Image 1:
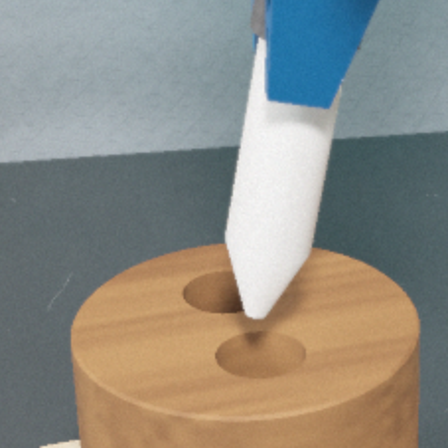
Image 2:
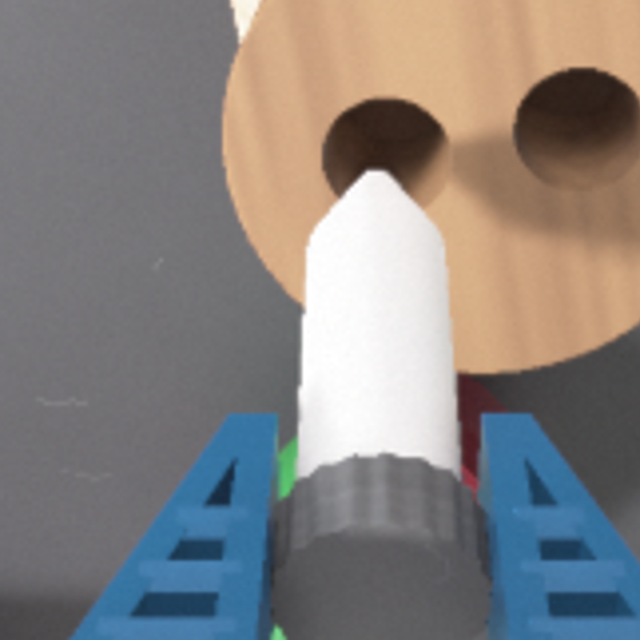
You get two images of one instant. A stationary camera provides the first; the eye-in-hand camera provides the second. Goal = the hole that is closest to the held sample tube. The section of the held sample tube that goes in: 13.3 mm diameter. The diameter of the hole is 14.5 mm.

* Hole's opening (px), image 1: (260, 354)
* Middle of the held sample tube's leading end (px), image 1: (255, 313)
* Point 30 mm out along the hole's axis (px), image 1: (254, 183)
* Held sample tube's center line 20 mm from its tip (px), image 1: (276, 196)
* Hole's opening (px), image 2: (386, 158)
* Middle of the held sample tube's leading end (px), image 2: (376, 183)
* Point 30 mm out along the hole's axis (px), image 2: (372, 289)
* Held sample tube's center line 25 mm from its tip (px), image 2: (377, 346)
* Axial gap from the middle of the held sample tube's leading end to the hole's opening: 8.0 mm
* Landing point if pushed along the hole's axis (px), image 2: (379, 153)
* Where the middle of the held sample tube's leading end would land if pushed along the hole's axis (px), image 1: (257, 357)
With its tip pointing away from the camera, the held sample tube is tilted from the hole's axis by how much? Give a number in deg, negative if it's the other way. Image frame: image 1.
-4
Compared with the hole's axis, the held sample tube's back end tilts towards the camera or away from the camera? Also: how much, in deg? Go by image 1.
4° away
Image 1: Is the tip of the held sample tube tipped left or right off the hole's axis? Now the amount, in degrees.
11° left
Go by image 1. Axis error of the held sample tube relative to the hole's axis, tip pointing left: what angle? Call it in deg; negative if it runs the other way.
11
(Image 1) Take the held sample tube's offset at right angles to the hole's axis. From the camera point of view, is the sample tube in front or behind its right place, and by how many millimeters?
In front, 0.8 mm
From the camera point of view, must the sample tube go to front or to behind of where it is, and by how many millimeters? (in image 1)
To behind, 0.8 mm
